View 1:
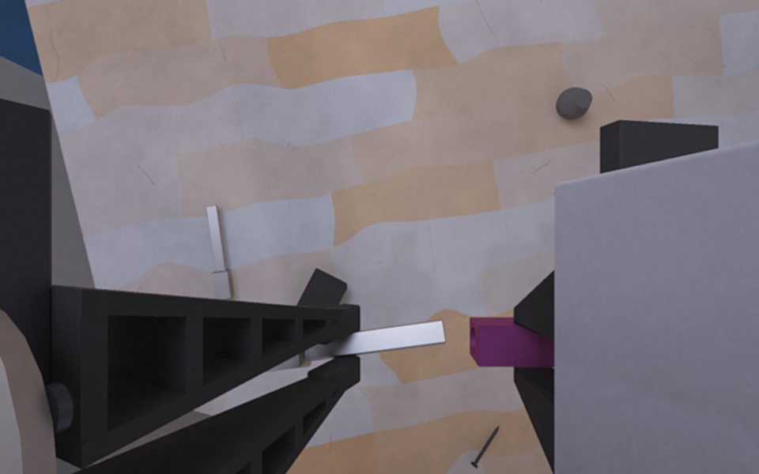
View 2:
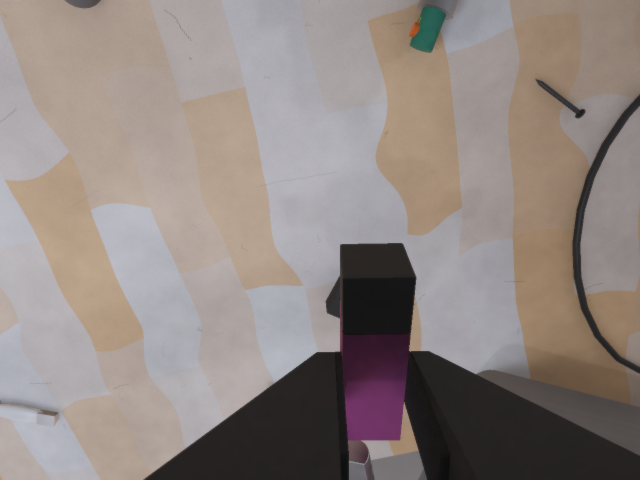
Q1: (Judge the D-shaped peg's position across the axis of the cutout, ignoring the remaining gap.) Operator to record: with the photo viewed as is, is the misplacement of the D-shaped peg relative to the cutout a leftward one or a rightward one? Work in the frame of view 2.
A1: Leftward

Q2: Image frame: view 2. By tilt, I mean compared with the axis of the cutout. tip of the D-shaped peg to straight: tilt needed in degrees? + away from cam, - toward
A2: +5.1°

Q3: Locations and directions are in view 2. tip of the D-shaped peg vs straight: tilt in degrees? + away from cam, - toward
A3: -5.1°

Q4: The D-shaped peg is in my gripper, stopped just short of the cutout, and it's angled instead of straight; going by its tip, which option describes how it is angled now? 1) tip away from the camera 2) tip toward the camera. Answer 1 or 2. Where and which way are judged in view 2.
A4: 2

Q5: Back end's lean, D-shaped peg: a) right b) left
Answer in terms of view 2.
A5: a

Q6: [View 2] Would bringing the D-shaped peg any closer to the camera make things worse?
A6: Yes

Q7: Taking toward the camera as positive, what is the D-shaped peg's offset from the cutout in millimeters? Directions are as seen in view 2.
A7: 2.6 mm
